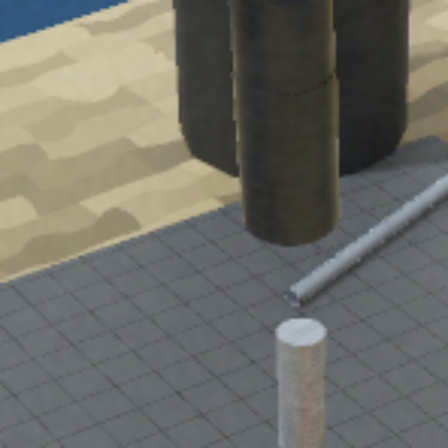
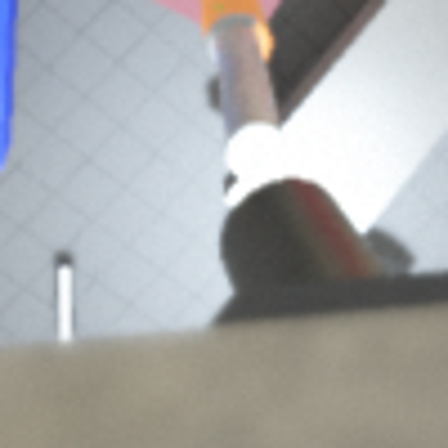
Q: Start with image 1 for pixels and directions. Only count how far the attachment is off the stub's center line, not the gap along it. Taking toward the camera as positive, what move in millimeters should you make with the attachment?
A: -0.9 mm
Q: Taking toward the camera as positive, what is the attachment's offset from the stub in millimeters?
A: 0.9 mm
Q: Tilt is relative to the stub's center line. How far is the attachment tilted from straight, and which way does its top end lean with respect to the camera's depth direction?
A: 9 degrees, top end toward the camera
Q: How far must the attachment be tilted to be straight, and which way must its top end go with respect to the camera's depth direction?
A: 9 degrees, top end away from the camera
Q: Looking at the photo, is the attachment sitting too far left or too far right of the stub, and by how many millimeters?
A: Too far left, 1.0 mm
